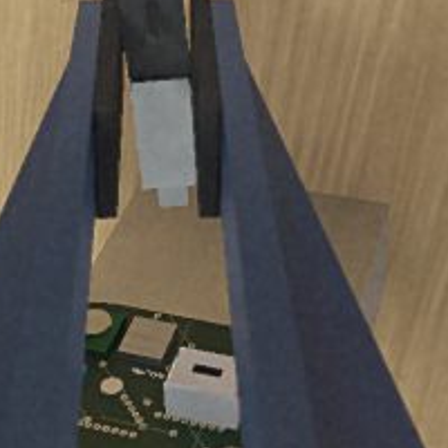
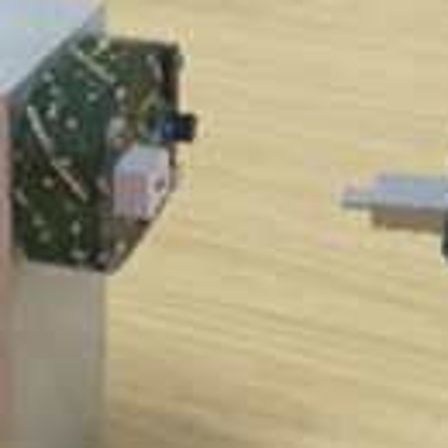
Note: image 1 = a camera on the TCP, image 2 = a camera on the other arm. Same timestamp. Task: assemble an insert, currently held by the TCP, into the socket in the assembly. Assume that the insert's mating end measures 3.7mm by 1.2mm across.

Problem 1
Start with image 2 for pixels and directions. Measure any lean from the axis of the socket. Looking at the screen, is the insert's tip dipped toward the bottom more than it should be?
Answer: Yes

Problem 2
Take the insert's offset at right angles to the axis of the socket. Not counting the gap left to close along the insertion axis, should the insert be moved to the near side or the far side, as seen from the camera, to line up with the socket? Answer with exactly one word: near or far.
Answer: near

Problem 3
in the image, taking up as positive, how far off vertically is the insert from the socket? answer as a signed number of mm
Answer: +2 mm

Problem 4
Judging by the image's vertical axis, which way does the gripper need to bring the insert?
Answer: Down
